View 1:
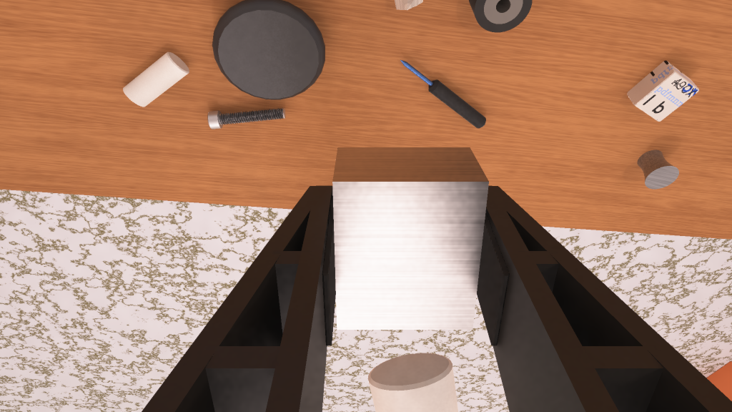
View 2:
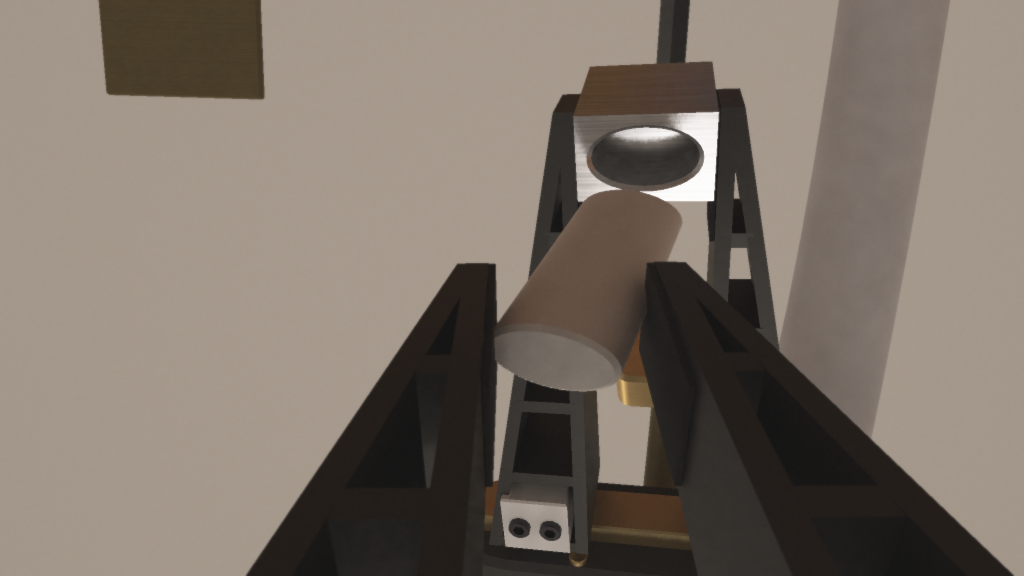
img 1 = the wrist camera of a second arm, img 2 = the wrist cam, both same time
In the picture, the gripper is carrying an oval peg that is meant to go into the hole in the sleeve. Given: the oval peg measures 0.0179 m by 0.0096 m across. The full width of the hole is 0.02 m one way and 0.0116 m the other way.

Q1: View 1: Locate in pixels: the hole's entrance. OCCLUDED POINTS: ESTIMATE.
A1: (401, 302)
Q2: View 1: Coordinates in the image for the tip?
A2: (409, 368)
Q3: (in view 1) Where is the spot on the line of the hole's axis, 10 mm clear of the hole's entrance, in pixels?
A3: (400, 341)
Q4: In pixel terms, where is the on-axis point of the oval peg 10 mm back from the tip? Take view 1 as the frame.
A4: (415, 401)
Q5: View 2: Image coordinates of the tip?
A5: (631, 214)
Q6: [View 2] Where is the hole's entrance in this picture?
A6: (644, 159)
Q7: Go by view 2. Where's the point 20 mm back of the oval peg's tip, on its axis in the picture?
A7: (601, 267)
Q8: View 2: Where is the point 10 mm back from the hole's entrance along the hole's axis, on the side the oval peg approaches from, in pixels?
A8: (642, 182)
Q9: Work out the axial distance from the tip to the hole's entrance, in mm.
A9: 13.6 mm
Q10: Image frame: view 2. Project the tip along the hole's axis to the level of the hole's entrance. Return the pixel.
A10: (635, 180)
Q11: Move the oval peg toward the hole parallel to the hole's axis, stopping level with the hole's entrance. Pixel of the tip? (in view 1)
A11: (412, 315)
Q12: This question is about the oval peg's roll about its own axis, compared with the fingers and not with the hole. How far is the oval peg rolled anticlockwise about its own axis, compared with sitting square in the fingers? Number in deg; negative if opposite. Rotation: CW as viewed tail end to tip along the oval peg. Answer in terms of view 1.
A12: 0
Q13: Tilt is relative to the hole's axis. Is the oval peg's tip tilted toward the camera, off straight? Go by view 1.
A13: Yes.
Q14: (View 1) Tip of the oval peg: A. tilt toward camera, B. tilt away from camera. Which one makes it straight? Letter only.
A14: B
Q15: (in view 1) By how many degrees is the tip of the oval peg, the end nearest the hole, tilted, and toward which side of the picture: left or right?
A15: 9° to the left
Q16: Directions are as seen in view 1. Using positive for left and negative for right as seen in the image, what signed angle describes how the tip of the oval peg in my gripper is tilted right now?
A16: 9°
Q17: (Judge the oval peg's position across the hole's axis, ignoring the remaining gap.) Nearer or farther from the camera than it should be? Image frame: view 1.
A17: nearer
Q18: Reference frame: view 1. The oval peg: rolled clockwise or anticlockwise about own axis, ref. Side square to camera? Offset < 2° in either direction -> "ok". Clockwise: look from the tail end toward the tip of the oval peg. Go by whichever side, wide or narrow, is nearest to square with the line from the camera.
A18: ok
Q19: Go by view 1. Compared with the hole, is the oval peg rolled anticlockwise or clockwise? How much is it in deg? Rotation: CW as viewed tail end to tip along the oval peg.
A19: Clockwise, 4°
